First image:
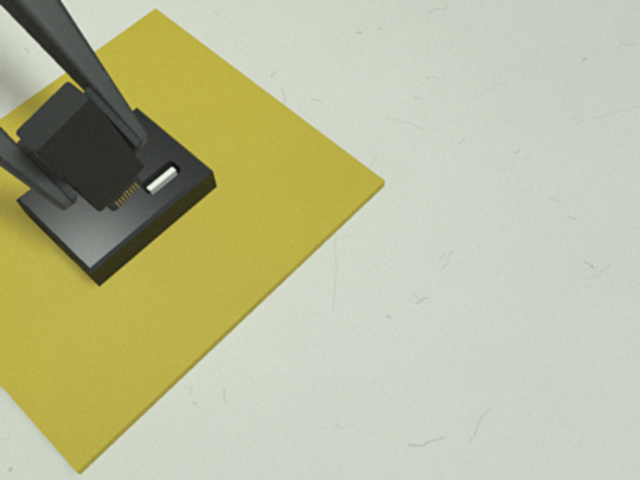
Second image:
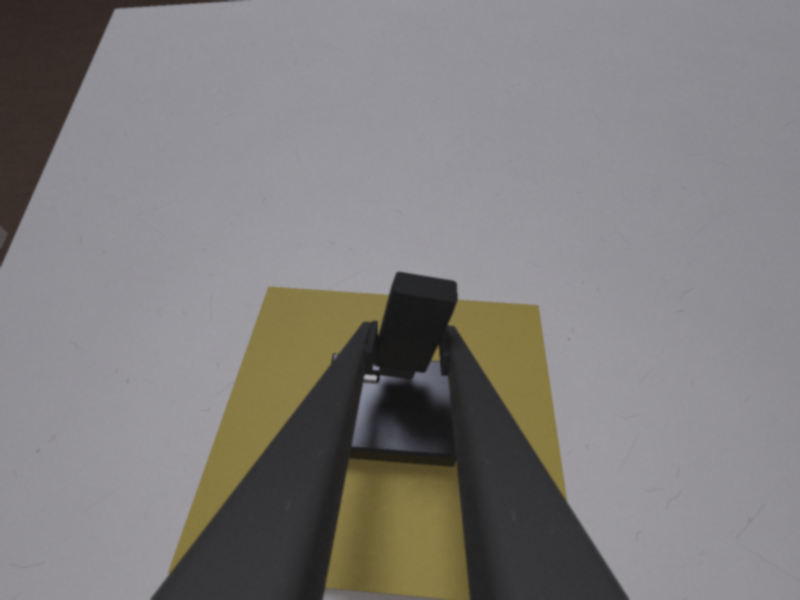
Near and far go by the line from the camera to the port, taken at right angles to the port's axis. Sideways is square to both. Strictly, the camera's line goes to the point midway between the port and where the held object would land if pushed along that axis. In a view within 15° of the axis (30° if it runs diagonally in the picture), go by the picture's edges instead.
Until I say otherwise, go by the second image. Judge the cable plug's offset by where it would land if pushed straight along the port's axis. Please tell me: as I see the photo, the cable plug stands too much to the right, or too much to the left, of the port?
Too much to the right
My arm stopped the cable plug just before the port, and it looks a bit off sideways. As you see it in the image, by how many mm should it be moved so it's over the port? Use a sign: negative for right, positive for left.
+13 mm
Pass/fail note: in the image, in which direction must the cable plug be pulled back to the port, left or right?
Left
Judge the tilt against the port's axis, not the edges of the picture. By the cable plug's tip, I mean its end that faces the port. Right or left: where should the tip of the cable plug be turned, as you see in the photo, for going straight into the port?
right
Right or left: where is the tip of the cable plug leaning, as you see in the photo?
left
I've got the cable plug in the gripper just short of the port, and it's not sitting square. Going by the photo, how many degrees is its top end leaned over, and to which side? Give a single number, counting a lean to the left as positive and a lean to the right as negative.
-10°
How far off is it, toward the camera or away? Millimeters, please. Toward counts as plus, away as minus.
+3 mm
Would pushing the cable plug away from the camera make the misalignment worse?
No
